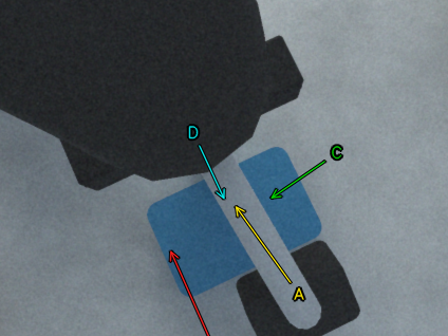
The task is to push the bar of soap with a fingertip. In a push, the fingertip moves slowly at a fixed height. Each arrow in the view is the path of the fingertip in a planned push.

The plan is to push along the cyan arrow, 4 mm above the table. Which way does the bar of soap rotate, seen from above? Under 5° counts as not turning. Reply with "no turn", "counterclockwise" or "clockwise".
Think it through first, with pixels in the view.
The push goes from [199, 145] to [223, 198].
In the view, it goes mostly down.
The center of mass is at [234, 221].
The push's line passes through the center of mass.
Pushing down, through the center of mass, slides it with almost no turn.
Answer: no turn
